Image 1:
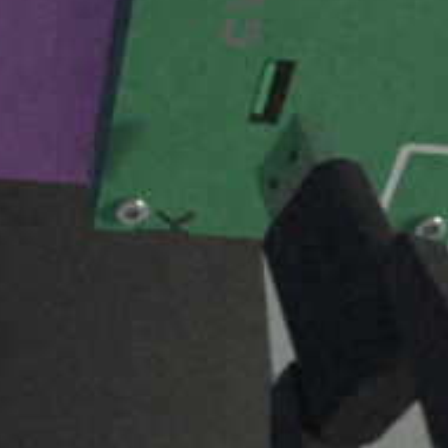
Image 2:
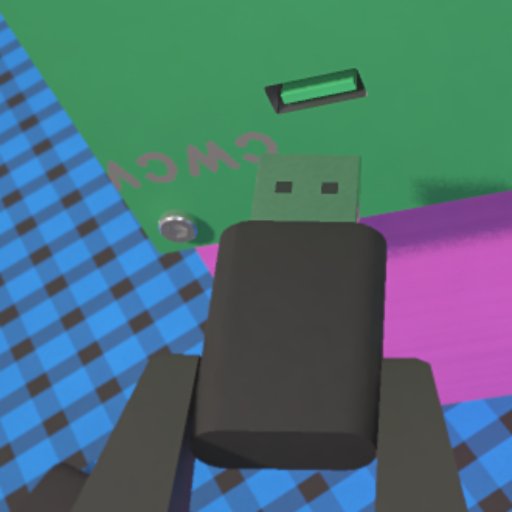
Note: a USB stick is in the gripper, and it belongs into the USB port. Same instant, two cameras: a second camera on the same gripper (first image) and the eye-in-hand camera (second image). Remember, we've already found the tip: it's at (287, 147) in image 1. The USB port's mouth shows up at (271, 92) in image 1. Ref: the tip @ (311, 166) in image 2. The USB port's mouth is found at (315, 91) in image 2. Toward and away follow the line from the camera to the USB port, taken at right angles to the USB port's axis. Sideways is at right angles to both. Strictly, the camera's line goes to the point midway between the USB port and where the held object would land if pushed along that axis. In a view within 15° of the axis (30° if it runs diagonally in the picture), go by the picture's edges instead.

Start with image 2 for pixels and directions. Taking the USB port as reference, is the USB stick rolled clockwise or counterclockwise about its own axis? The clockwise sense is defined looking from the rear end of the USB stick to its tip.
Clockwise
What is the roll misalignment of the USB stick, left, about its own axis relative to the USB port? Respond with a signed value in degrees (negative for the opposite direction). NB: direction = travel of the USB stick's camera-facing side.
-16
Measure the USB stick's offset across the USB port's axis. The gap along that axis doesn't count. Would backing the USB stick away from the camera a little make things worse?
Yes
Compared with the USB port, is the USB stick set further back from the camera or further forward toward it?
Further back
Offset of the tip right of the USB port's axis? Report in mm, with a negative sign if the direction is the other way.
0.4
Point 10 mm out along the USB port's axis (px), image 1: (288, 135)
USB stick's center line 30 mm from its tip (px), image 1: (354, 321)
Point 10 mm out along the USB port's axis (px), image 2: (310, 147)
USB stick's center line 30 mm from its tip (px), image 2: (291, 370)
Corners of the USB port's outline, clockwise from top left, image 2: (262, 87), (356, 67), (368, 96), (276, 114)
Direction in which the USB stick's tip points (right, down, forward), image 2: [0.00, -0.77, 0.64]
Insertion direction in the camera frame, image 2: [0.00, -0.77, 0.64]
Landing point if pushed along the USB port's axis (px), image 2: (318, 96)
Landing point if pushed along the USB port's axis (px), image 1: (266, 92)
